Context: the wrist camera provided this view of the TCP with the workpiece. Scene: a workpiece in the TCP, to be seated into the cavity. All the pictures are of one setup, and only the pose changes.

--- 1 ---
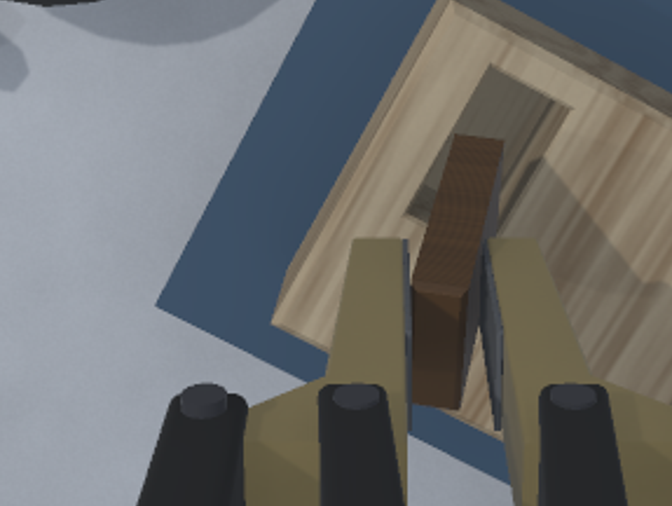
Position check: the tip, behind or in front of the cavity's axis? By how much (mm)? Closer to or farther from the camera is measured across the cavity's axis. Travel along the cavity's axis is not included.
Behind, 3.2 mm
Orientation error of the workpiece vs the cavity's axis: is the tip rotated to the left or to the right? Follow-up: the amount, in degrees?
Right, 10 deg
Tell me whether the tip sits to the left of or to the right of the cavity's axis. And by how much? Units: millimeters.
Left, 2.1 mm
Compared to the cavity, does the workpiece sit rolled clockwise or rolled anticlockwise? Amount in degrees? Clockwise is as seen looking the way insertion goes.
Anticlockwise, 25 deg
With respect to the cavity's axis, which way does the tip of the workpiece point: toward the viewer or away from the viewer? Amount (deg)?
Toward, 14 deg
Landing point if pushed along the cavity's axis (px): (475, 184)
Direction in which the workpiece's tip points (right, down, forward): [0.19, -0.50, 0.85]

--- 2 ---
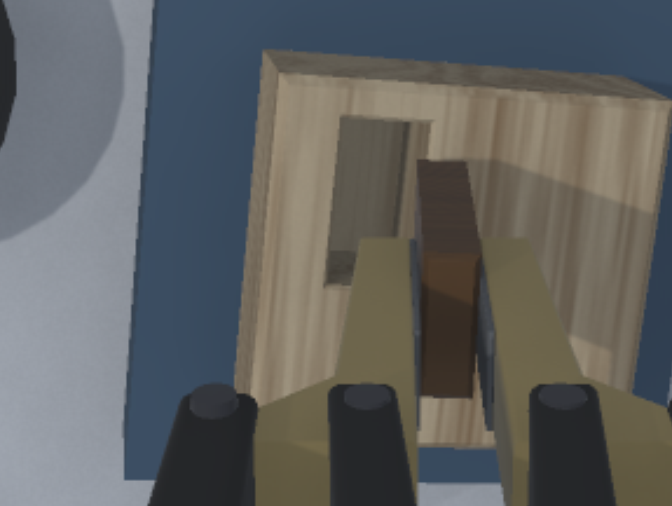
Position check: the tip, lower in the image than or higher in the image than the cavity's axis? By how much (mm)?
Lower, 1.8 mm
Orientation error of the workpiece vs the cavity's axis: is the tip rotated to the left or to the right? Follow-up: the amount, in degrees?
Right, 11 deg
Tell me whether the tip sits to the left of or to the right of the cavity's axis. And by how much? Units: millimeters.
Right, 8.3 mm
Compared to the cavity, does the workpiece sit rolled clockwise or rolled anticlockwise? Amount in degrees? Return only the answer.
Anticlockwise, 4 deg
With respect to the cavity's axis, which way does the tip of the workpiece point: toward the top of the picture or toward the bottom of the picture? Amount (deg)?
Up, 5 deg
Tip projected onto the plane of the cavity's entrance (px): (432, 214)
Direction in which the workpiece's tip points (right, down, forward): [0.00, -0.30, 0.95]

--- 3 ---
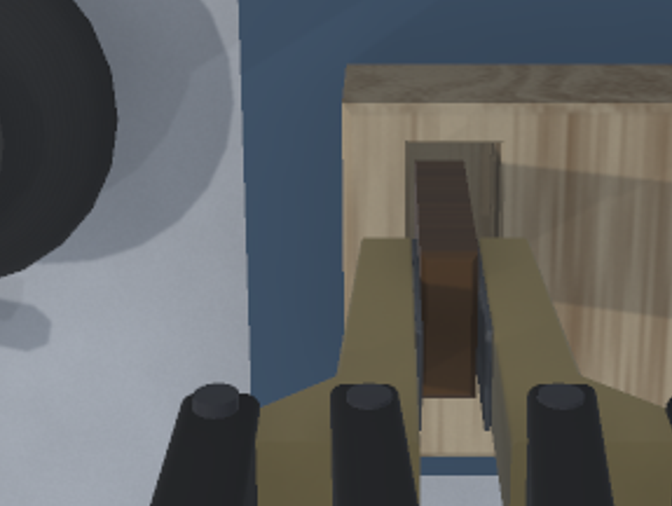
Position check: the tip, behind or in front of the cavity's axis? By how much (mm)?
In front, 1.2 mm
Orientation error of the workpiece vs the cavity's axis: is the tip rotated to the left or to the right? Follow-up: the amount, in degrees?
0 deg
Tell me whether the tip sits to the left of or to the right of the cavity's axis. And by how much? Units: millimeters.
Left, 2.3 mm
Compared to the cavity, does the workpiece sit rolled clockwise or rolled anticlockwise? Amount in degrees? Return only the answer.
0 deg
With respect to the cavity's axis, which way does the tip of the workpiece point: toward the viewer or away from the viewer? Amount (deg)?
0 deg
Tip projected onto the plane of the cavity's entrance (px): (438, 221)
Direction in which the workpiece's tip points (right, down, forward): [0.00, -0.30, 0.96]

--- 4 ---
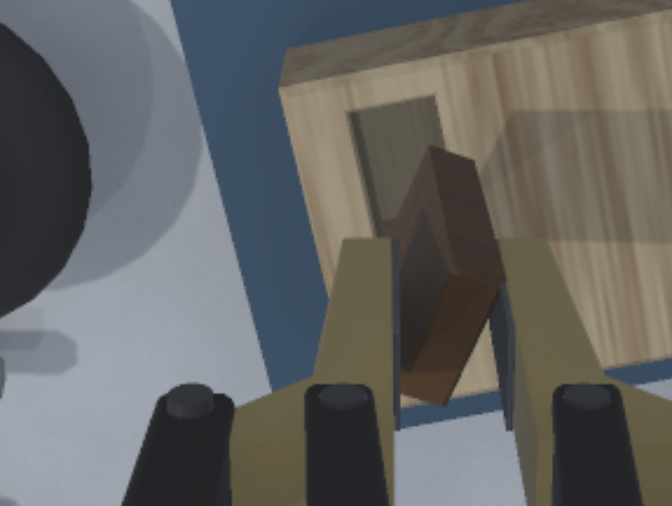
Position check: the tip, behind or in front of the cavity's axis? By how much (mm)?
In front, 0.2 mm
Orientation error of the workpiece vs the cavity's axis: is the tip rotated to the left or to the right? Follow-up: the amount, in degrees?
Left, 2 deg
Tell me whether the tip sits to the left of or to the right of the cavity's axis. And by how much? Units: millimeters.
Right, 2.2 mm
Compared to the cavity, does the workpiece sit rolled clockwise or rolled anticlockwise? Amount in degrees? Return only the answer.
Clockwise, 33 deg
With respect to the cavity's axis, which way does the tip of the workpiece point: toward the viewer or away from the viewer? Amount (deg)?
Toward, 5 deg
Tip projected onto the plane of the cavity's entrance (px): (422, 180)
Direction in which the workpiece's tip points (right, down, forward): [-0.06, -0.39, 0.92]

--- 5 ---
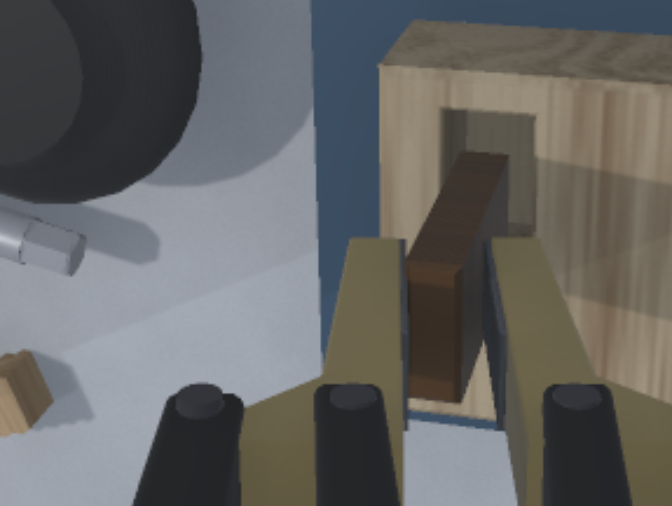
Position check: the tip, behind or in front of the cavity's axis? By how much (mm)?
Behind, 2.4 mm
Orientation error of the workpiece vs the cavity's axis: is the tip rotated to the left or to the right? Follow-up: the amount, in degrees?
0 deg
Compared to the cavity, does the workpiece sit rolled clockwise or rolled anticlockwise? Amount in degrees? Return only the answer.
0 deg
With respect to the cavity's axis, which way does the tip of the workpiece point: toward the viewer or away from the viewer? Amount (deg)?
0 deg
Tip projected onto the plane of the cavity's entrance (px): (485, 211)
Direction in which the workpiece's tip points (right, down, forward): [0.24, -0.36, 0.90]

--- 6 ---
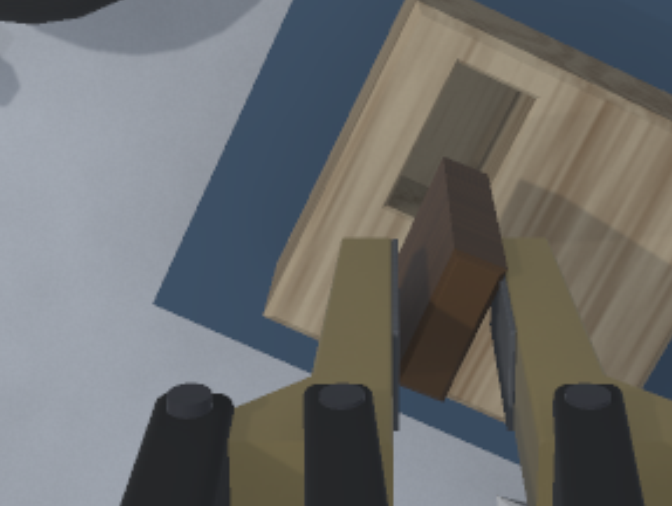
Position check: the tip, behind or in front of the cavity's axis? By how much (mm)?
Behind, 6.1 mm
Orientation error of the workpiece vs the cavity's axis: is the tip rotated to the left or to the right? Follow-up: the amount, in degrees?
Left, 1 deg
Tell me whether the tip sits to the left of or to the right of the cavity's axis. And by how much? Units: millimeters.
Left, 4.0 mm
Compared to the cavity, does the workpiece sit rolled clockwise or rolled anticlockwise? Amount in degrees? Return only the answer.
Anticlockwise, 2 deg
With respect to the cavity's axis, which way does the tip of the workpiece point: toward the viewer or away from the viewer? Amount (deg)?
Toward, 1 deg
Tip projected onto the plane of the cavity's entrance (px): (437, 191)
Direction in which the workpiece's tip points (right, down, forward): [0.00, -0.30, 0.95]

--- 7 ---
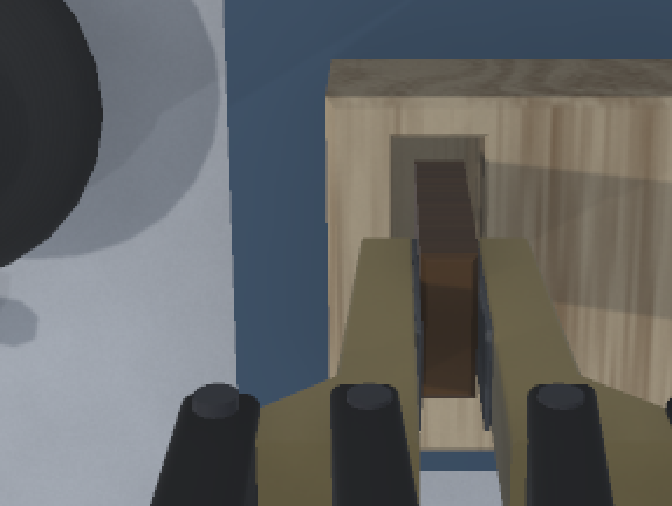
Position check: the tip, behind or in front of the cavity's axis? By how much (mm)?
0.0 mm
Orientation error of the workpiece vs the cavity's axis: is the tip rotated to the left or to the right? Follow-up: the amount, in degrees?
0 deg
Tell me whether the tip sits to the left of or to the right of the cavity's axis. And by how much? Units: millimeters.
0.0 mm
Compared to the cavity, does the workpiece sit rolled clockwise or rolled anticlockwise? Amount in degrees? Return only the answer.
0 deg
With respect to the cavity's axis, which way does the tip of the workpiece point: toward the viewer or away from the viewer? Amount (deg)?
0 deg
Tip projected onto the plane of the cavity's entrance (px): (438, 220)
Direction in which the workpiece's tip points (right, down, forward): [0.00, -0.30, 0.95]

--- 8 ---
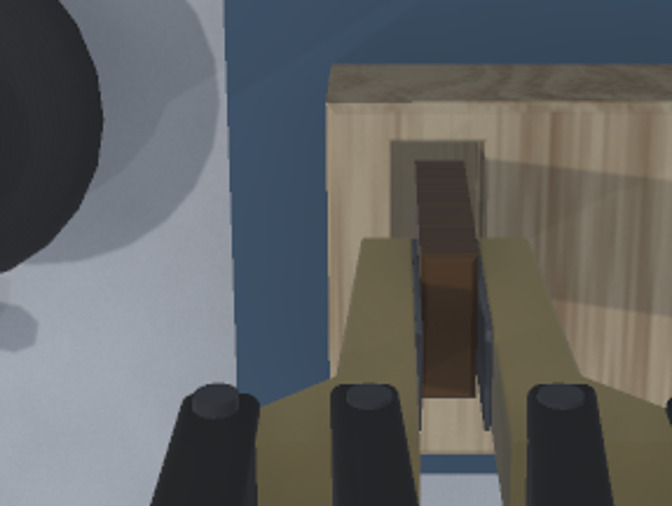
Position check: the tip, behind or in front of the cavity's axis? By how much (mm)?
In front, 1.2 mm
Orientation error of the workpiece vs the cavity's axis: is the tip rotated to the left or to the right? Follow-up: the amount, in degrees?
0 deg
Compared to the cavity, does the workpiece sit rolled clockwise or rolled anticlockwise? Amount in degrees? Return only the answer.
0 deg
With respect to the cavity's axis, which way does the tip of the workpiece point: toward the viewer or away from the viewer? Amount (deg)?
0 deg
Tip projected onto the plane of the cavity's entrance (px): (438, 218)
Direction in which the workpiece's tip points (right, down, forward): [0.00, -0.30, 0.95]
